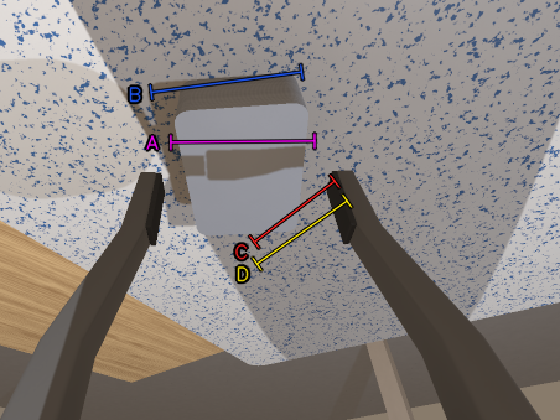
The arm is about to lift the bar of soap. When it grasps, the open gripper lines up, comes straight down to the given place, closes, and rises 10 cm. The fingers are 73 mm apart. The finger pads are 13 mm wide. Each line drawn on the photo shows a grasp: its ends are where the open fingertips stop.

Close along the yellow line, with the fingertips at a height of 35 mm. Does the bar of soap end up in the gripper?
No
